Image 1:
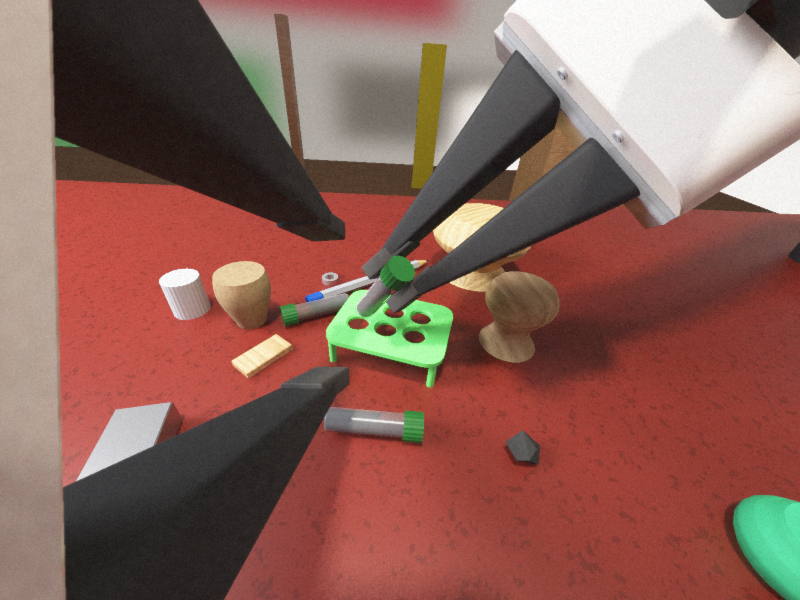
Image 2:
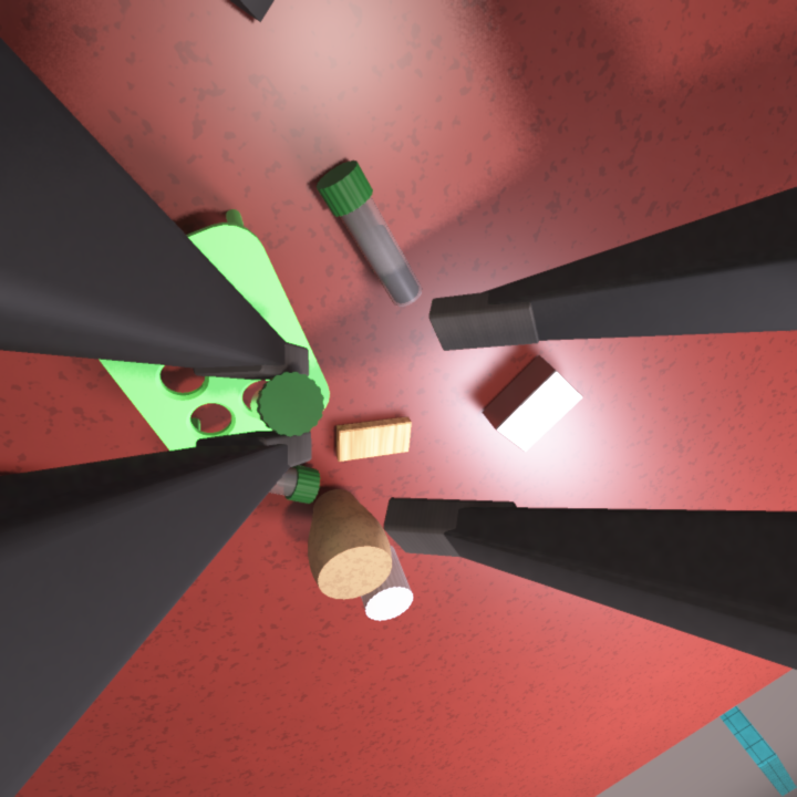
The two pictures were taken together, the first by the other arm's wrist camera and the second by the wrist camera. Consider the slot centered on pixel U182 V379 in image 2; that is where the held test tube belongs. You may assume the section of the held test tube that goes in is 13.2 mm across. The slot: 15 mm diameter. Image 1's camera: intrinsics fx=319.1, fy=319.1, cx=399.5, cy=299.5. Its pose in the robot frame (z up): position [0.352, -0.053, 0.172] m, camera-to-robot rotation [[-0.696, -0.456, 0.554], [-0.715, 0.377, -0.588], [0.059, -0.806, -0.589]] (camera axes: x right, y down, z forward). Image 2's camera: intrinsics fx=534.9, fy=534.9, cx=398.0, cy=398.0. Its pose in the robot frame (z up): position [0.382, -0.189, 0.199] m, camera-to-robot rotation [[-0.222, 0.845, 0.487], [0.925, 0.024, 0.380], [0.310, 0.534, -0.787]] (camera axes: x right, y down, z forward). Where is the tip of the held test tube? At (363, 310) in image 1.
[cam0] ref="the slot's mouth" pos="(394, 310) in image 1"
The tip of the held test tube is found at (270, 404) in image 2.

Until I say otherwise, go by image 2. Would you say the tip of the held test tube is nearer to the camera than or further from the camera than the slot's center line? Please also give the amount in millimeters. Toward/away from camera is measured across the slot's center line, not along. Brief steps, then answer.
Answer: Image 2: leading end at (270, 404), slot at (182, 379)
Image 1: leading end at (363, 310), slot at (394, 310)
Let g be the gap along the axis, d the offset away from image 2's camera, and s the offset to the right in image 2
s ≈ 28.1 mm
In image 2 it looks 8.1 mm out along the axis: 0.51 g + 0.85 d - 0.12 s = 8.1
In image 1 it looks -1.3 mm out along the axis: 0.79 g + 0.36 d - 0.5 s = -1.3
Solving: g = 13.7 mm, d = 5.2 mm
Final answer: 5.2 mm further

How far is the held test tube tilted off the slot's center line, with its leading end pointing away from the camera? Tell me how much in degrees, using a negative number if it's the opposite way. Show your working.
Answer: Leading end at (270, 404)
50 mm back along its center line: (290, 404)
If it were straight, that would be at (291, 502)
The difference has a component of 79.1 px nearer to the camera
At about 2.9 px/mm, that's 79.1 / 2.9 = 27.3 mm
Its rear end leans asin(27.3 / 50) = 33° that way, so its leading end points further from the camera
Final answer: 33
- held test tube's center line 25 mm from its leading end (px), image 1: (379, 293)
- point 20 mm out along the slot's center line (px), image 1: (396, 288)
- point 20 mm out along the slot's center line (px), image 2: (182, 410)
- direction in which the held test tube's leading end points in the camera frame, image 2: [-0.33, 0.01, 0.94]
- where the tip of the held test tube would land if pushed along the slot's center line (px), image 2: (265, 384)
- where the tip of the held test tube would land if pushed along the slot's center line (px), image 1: (364, 326)

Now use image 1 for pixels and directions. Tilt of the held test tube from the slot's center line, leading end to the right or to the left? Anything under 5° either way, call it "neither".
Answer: left
